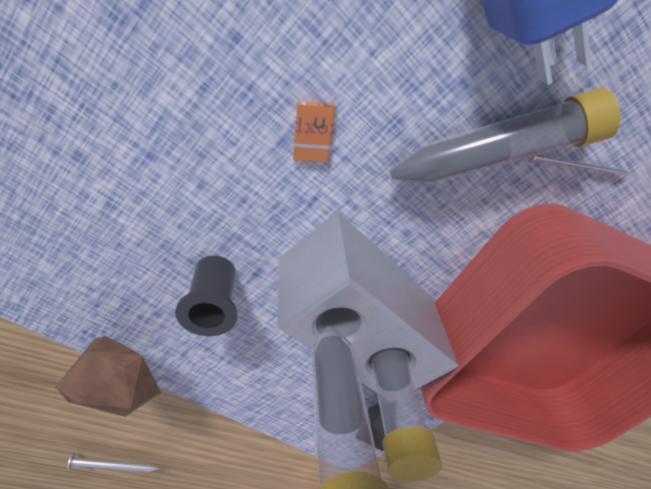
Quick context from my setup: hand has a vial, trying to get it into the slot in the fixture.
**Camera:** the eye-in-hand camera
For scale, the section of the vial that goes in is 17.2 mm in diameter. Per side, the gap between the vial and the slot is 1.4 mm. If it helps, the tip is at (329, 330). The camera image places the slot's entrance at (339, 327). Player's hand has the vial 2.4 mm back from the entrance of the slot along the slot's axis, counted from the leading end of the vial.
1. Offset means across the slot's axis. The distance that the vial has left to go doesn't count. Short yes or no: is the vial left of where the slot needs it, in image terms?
Yes
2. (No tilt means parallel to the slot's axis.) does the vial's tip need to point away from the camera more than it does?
no
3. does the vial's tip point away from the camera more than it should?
yes
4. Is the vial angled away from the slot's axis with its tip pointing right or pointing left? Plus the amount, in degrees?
1 degree left
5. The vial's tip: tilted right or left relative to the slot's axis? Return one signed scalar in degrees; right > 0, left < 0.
-1
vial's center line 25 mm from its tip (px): (334, 369)
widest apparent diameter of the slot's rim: 46 px
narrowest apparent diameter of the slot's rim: 31 px
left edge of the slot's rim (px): (316, 329)
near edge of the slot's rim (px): (337, 310)
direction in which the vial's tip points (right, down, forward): [-0.02, -0.41, 0.91]
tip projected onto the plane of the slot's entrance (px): (329, 326)
